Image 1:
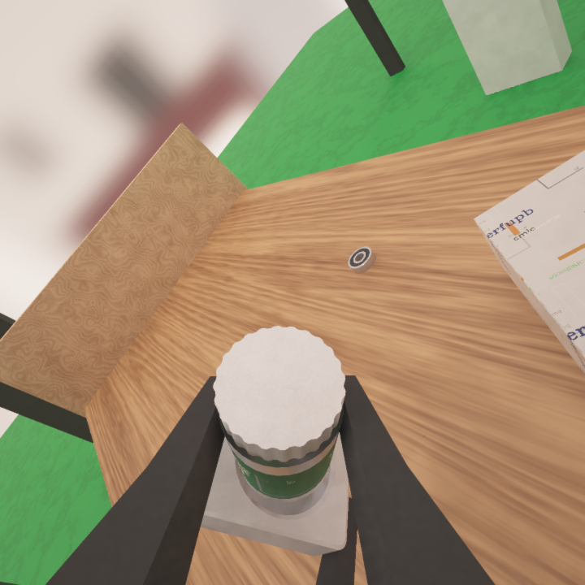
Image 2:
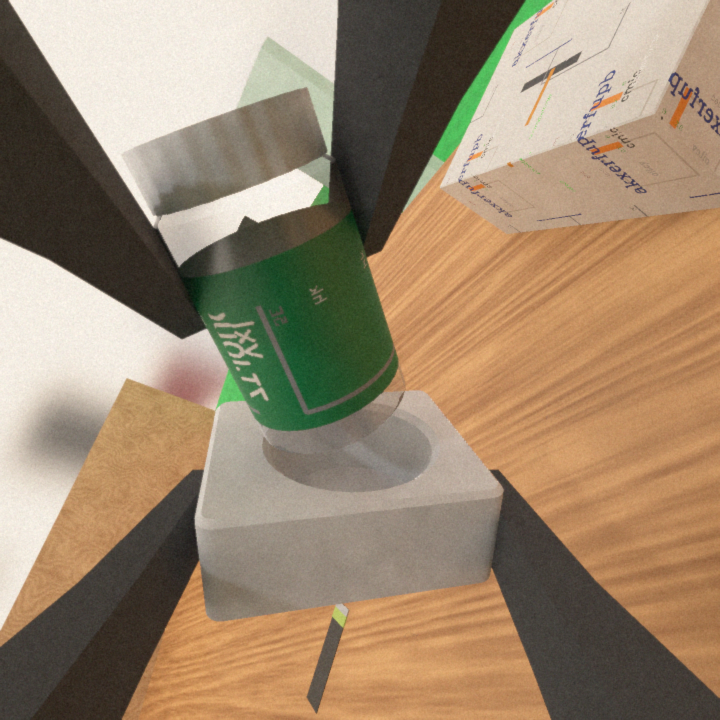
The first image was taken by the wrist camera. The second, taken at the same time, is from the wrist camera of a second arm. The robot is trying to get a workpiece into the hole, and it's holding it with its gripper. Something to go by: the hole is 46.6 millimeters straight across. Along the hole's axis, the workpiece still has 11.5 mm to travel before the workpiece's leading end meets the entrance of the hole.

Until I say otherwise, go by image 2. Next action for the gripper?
Tilt the workpiece's rear end 19° to the right and 9° further from the camera, pivoting on its leading end. Shift the workpiece 4.7 mm to the right and 2.4 mm further from the camera. Then push it straight in.

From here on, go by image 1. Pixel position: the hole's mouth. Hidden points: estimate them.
(287, 458)

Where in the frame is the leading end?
(285, 451)

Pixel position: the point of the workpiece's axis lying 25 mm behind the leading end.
(283, 433)

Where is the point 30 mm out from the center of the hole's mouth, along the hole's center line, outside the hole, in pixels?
(311, 437)

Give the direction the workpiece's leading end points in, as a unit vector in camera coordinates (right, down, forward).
[0.01, 0.61, 0.79]

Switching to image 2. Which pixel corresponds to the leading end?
(335, 406)

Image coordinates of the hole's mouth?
(351, 438)

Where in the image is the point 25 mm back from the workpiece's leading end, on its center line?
(302, 327)

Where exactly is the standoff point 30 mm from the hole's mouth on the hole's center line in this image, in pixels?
(353, 339)

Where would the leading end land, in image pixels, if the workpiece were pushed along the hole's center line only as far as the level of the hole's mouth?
(334, 442)

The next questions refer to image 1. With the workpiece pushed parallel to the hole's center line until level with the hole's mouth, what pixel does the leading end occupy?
(276, 458)
